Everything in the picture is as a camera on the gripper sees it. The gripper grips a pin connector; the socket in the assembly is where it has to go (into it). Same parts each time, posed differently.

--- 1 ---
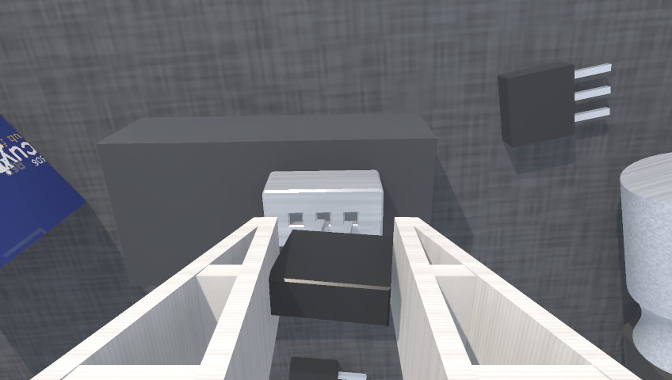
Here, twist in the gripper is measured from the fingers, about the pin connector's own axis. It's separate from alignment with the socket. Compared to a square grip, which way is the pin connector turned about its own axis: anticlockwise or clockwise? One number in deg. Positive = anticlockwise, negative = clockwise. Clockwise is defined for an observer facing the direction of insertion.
0
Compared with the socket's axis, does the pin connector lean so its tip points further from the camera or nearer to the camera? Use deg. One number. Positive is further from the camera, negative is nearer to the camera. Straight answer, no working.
2
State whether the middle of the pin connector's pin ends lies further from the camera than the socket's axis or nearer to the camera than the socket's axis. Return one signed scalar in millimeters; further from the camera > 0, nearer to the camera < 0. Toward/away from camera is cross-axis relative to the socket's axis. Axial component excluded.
0.6
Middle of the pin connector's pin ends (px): [348, 224]
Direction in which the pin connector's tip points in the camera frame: [0.14, -0.36, 0.92]

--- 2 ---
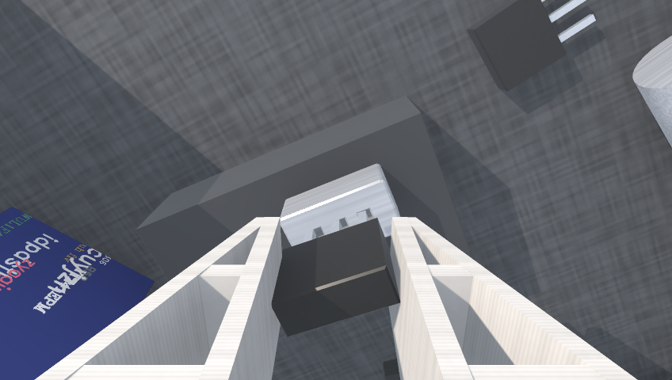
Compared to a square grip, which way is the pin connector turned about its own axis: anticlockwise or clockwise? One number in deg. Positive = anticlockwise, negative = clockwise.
21
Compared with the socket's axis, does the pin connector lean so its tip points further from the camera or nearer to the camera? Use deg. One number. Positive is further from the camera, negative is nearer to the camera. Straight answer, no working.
0
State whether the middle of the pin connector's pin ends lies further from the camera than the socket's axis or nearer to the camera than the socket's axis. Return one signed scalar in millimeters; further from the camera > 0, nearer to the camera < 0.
-2.3
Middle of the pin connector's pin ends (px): [336, 224]
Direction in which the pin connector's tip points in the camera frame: [0.01, -0.37, 0.93]

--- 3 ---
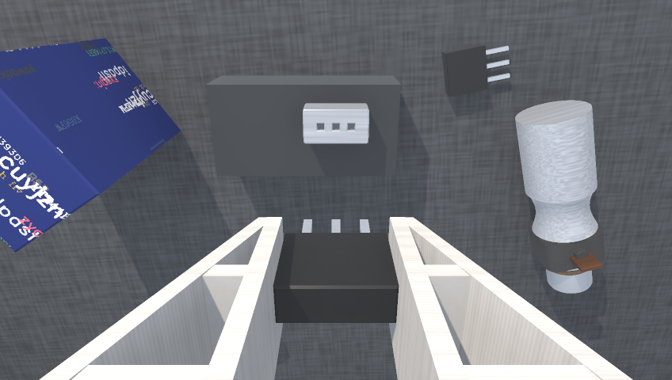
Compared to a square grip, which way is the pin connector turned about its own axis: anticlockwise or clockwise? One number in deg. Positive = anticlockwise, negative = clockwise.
0
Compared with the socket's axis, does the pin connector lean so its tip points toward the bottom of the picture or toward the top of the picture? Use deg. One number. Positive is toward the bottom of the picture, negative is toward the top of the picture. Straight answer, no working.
0
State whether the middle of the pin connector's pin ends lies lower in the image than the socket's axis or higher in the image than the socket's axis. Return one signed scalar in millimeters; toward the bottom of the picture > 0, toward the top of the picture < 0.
0.0
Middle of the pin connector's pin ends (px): [335, 222]
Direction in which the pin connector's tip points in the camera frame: [0.00, -0.39, 0.92]

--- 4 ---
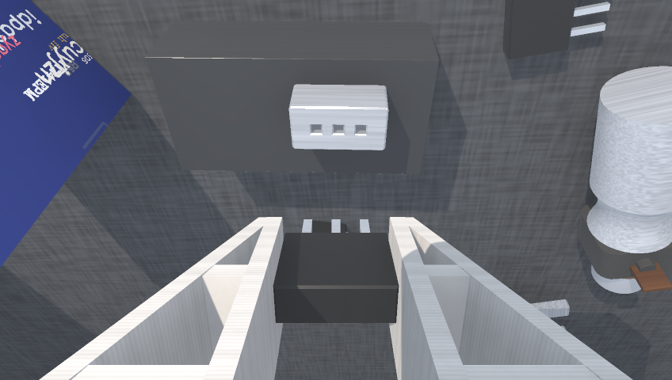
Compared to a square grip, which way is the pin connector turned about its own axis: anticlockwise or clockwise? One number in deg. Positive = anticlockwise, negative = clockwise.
0
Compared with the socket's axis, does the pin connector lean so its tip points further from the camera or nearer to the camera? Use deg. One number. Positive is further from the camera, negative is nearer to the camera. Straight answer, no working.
20
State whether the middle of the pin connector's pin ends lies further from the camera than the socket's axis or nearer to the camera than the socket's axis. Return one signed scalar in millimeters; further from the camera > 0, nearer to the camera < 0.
1.6
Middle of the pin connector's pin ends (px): [335, 222]
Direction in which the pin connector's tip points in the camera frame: [0.00, -0.39, 0.92]

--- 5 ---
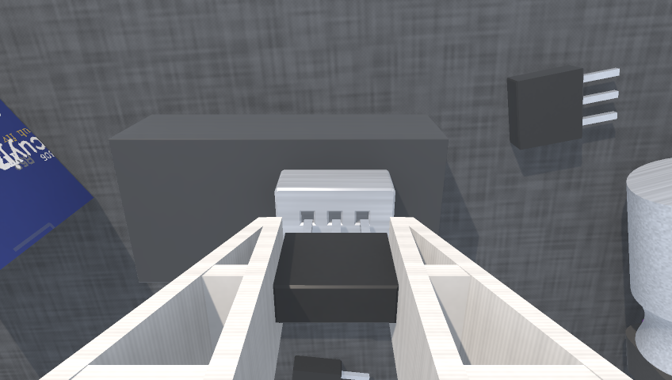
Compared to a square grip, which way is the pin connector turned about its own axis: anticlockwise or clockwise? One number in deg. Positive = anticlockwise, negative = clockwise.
0
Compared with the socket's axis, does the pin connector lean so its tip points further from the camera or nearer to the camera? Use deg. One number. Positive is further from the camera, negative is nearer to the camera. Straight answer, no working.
0
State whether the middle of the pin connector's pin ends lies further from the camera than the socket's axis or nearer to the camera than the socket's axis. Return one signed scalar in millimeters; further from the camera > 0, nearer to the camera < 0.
0.3
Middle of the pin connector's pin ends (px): [336, 223]
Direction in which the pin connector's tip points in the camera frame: [0.00, -0.39, 0.92]
